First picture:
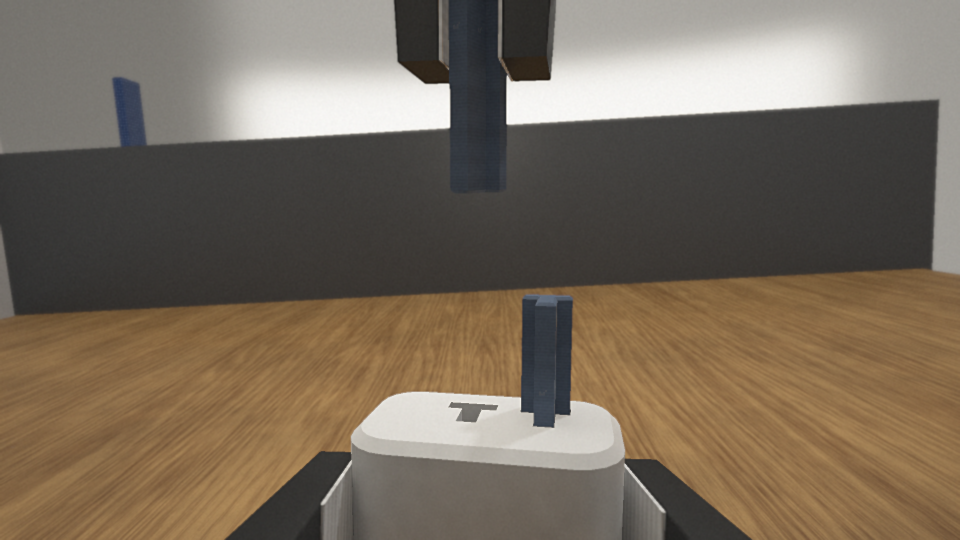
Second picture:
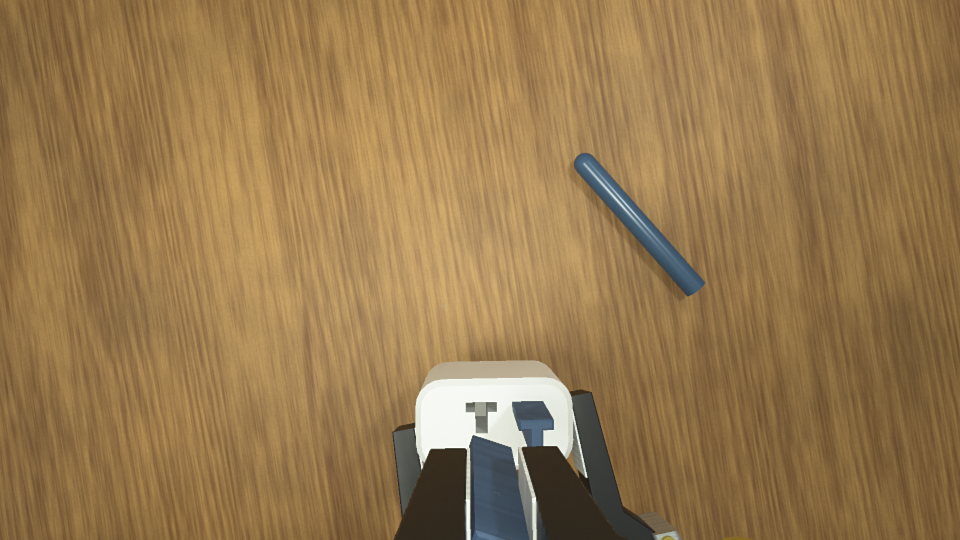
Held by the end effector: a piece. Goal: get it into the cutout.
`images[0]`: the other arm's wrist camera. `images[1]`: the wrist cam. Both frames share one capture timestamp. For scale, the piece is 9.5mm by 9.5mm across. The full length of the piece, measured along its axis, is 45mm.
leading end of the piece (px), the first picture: (472, 192)
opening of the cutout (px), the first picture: (470, 412)
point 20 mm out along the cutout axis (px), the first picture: (470, 311)
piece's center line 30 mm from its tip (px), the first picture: (471, 22)
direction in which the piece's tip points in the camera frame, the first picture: [0.00, 0.98, 0.17]
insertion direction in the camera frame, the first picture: [0.00, 0.99, 0.12]
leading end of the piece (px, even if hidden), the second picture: (485, 459)
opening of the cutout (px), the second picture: (481, 417)
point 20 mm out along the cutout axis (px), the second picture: (482, 436)
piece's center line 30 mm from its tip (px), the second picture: (490, 522)
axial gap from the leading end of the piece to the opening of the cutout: 42.4 mm
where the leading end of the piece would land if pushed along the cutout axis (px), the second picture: (481, 414)
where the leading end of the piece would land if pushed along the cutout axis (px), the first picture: (471, 410)
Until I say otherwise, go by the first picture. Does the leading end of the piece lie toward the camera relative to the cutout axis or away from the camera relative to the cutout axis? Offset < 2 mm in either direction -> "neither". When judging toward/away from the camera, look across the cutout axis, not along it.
neither
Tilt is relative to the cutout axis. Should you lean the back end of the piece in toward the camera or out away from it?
away
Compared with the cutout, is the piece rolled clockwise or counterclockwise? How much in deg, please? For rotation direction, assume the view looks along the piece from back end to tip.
clockwise, 20 degrees
